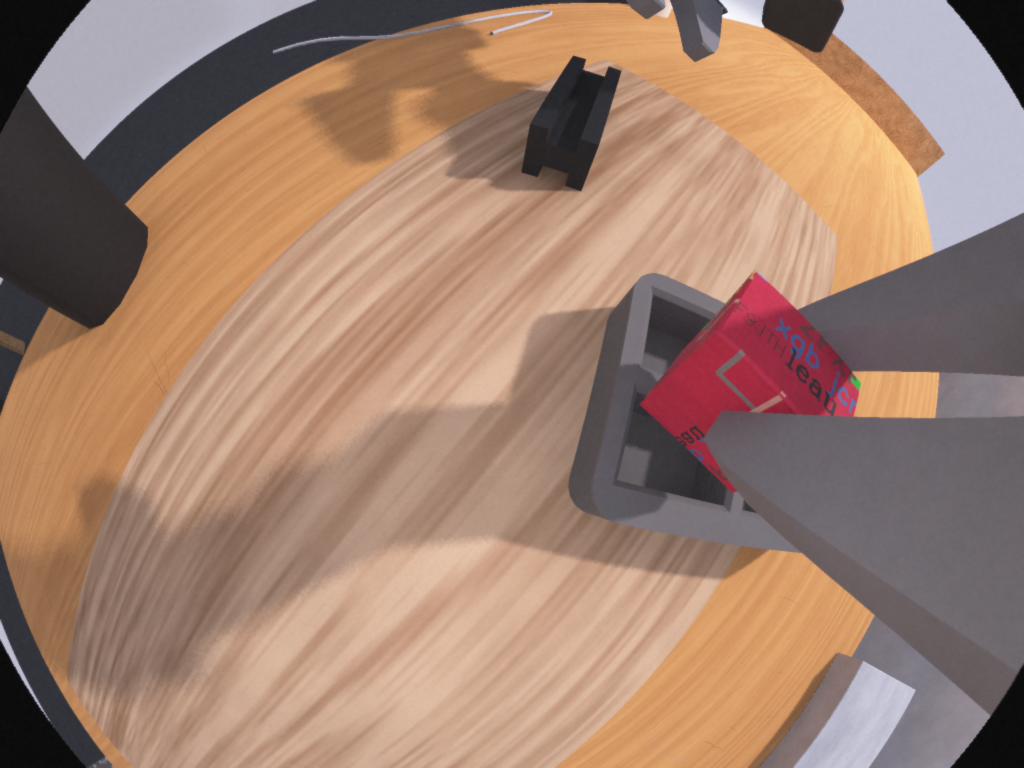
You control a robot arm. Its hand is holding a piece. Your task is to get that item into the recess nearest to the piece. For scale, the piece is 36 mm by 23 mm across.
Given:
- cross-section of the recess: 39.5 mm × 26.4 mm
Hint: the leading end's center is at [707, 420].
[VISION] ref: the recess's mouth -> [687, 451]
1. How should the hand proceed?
Swing the piece's back end 8.3 deg toward the bottom of the picture and 2.8 deg further from the camera, pivoting on its leading end. Turn it 28.5 deg anticlockwise, as seen from its back end. Move the piece 8 mm toward the bottom of the picture and 2 mm nearer to the camera. Then guide it straight in.
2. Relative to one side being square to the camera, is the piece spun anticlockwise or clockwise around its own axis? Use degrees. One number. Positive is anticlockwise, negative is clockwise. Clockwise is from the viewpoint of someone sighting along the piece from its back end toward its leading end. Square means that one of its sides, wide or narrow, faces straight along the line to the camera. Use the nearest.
22.5
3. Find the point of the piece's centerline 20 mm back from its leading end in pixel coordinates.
[749, 394]
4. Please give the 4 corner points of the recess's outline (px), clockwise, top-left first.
[639, 390], [740, 426], [727, 506], [619, 480]
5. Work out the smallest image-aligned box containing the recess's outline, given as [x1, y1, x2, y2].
[619, 390, 740, 506]
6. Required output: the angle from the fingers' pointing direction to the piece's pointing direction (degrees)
25.4
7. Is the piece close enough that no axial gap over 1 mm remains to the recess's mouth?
no
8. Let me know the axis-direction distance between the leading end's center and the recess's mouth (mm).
10
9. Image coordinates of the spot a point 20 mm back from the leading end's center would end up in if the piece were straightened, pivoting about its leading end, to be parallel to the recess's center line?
[755, 406]
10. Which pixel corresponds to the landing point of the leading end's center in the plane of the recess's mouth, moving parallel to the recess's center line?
[688, 425]
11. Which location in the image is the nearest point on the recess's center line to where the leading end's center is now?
[706, 448]
